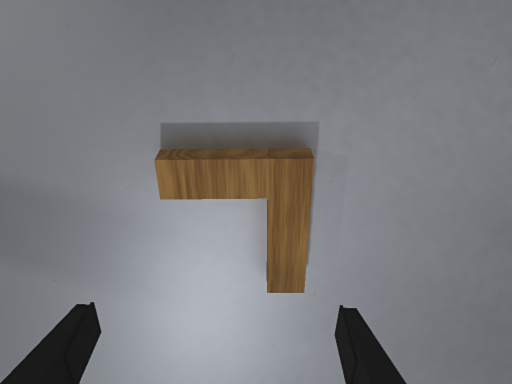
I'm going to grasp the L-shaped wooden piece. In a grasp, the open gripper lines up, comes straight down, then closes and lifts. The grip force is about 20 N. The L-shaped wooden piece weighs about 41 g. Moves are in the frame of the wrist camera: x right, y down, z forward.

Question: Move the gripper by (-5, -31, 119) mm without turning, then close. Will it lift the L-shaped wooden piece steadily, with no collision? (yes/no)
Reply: no

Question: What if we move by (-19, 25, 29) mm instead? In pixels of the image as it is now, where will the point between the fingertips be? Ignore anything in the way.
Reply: (177, 357)

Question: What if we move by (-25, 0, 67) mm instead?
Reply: (180, 272)

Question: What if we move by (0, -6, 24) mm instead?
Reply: (224, 280)

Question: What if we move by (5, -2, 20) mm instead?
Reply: (237, 294)

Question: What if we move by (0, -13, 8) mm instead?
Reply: (220, 273)

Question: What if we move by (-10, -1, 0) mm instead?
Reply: (187, 314)

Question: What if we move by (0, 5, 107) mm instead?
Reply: (236, 266)
